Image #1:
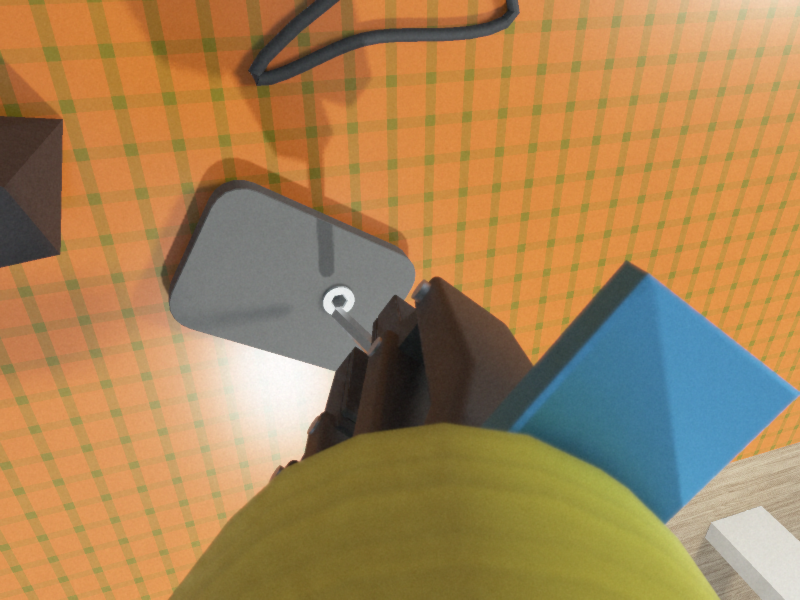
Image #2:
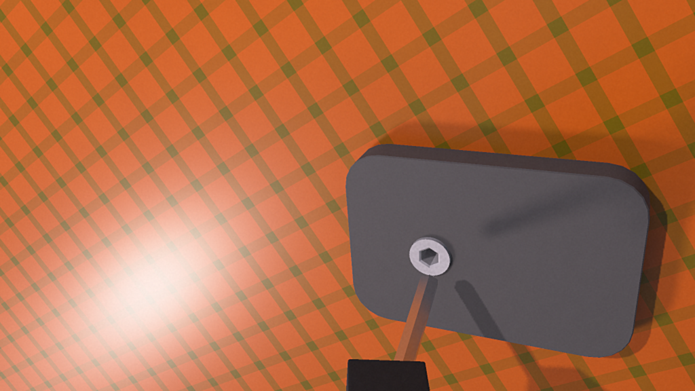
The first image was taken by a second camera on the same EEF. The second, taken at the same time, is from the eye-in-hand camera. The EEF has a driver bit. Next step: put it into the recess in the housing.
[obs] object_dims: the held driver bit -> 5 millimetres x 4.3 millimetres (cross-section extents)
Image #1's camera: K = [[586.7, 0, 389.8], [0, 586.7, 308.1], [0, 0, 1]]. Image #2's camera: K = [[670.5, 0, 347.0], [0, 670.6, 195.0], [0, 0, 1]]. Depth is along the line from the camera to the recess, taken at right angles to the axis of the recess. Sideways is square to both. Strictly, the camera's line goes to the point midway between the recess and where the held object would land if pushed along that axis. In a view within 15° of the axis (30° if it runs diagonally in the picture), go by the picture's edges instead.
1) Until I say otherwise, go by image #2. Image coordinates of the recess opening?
(429, 257)
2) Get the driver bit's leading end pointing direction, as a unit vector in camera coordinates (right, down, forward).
[0.31, -0.63, 0.71]
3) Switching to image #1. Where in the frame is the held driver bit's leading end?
(338, 314)
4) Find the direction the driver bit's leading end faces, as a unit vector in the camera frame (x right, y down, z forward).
[-0.37, -0.28, 0.88]
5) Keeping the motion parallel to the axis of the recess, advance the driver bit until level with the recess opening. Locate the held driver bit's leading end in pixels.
(331, 299)
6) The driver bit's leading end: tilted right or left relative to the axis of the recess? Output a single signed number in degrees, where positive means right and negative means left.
-8
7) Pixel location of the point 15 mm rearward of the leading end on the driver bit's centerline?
(352, 328)
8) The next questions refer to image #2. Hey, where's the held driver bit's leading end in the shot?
(429, 280)
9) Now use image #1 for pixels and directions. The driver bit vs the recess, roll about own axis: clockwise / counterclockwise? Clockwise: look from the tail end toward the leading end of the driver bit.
clockwise
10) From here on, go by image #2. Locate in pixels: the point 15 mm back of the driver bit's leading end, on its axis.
(415, 327)
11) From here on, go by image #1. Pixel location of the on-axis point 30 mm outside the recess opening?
(362, 350)
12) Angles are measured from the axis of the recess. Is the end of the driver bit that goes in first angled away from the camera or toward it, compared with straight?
away
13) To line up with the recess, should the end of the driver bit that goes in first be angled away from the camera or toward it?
toward
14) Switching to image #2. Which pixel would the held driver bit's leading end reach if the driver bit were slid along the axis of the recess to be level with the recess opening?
(440, 259)
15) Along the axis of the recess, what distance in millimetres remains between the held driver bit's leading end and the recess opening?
10.5 mm
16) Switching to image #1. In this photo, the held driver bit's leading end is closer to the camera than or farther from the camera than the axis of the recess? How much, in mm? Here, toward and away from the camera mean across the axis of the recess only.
2.3 mm closer
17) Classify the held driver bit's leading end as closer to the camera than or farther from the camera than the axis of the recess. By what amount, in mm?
2.3 mm closer
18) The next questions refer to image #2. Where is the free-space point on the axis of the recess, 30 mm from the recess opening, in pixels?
(391, 325)
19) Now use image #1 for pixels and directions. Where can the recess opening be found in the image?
(338, 301)
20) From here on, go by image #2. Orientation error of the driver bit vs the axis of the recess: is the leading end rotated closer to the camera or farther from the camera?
closer
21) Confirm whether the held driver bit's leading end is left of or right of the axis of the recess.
right
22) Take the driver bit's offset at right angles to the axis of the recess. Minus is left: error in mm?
2.8 mm
